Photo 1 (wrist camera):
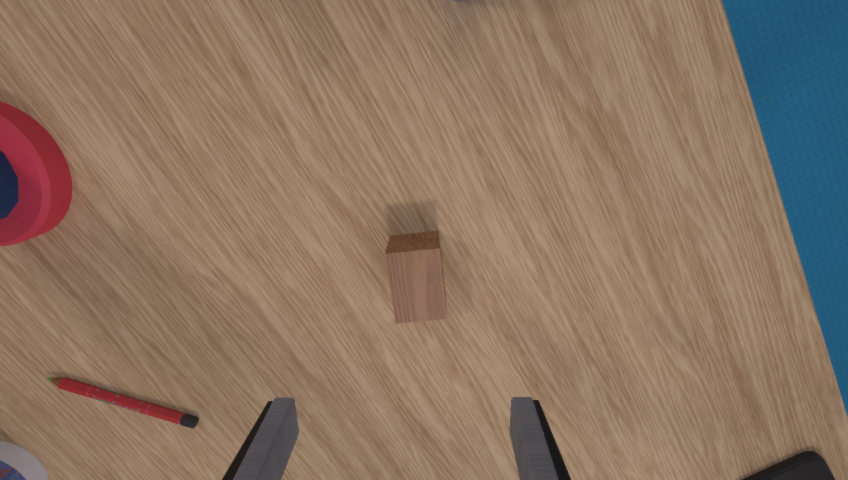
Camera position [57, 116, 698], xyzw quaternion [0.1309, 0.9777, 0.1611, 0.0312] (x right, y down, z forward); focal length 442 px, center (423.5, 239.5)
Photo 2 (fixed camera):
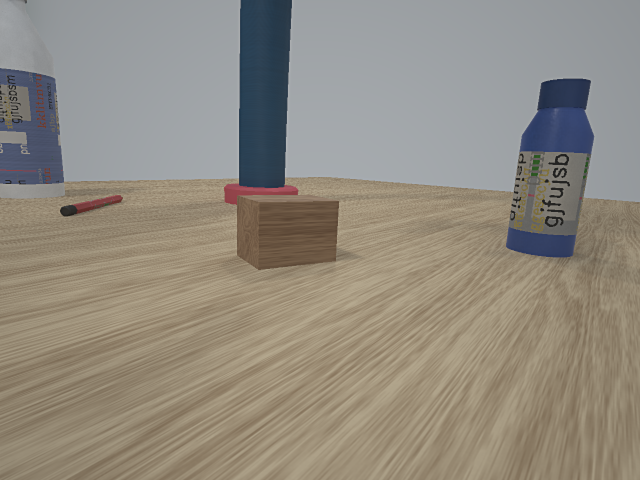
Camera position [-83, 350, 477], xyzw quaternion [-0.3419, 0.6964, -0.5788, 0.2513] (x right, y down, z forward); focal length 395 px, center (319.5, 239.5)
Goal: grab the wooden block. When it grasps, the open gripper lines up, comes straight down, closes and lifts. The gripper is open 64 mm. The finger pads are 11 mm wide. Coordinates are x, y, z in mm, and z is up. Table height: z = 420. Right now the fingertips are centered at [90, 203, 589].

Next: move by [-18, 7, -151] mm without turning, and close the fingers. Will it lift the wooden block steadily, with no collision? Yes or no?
No

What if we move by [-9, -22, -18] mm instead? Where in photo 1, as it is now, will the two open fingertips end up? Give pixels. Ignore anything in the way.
[316, 317] and [515, 316]

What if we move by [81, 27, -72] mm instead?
[205, 390] and [334, 390]

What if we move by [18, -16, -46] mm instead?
[274, 311] and [436, 310]

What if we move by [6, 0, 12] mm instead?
[262, 450] and [494, 450]

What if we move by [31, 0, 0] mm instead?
[202, 436] and [409, 436]

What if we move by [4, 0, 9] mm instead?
[274, 441] and [501, 441]

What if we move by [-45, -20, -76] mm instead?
[427, 238] and [573, 236]
